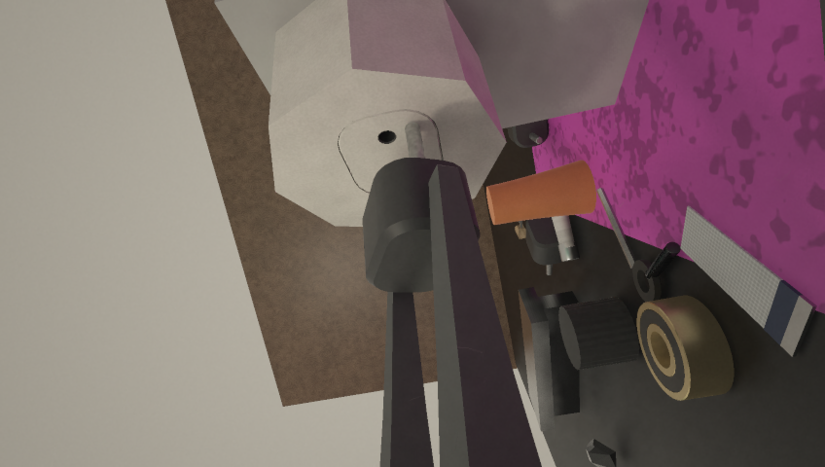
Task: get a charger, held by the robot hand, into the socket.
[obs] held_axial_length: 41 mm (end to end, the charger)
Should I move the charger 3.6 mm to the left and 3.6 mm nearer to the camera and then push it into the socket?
No. That move goes the wrong way. Swing the charger's back end 2° further from the camera, pivoting on its tip. Roll it 26° anticlockwise, as seen from its back end. Move the charger 3.6 mm to the left and 3.6 mm further from the camera. Then guide it straight in.
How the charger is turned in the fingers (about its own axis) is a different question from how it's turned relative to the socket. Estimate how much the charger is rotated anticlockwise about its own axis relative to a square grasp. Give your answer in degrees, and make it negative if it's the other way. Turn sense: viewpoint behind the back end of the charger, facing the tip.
0
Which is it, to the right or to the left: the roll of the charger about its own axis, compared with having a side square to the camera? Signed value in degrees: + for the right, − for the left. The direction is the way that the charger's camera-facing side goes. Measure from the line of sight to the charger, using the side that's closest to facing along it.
20
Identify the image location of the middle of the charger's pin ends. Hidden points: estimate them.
[404, 150]
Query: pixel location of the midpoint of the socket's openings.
[393, 157]
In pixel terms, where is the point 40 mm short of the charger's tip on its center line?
[420, 262]
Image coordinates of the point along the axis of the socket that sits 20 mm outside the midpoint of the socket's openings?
[400, 209]
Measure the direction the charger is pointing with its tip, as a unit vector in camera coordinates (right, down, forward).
[-0.12, -0.83, 0.54]
